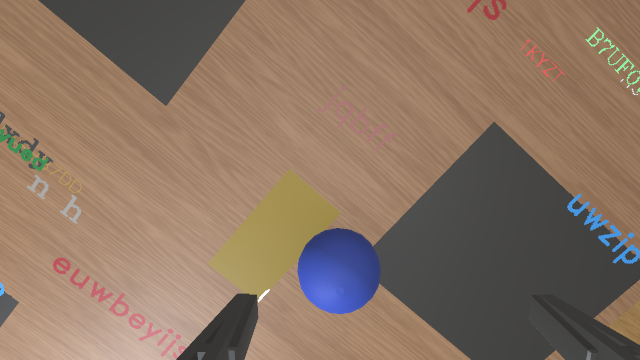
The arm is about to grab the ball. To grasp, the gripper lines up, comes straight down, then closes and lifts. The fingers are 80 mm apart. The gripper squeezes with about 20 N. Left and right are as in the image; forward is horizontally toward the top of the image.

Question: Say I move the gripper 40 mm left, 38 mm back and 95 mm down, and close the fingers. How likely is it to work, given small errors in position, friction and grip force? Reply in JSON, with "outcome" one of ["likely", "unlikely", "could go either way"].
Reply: {"outcome": "unlikely"}

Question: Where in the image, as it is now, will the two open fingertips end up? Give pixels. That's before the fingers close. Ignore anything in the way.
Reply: (224, 274) and (362, 274)
